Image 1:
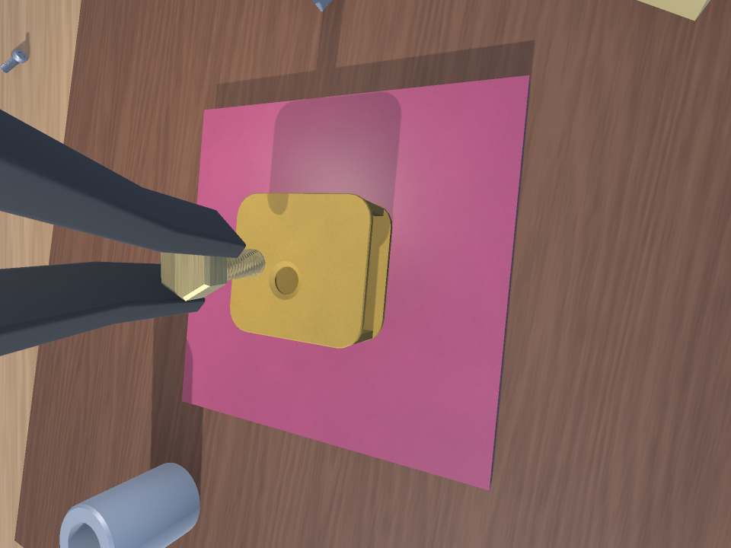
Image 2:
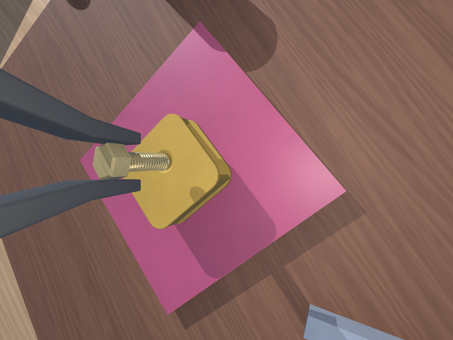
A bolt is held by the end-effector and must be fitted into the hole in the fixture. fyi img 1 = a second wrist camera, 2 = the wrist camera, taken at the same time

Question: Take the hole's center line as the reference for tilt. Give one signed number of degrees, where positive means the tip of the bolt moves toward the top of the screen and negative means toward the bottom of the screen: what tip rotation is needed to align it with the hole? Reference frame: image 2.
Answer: -3
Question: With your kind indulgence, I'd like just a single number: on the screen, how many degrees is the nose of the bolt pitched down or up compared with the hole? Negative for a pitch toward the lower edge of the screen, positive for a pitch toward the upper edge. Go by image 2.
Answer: +3°
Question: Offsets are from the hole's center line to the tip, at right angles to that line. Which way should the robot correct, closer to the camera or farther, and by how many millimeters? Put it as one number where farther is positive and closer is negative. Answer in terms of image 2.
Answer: +8.2 mm
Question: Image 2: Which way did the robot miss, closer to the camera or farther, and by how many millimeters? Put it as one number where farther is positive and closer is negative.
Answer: -8.2 mm
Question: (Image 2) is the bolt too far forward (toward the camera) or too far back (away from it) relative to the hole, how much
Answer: too far forward, 8.2 mm
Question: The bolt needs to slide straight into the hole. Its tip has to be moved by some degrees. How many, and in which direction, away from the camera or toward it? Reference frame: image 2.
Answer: 10 degrees, away from the camera.
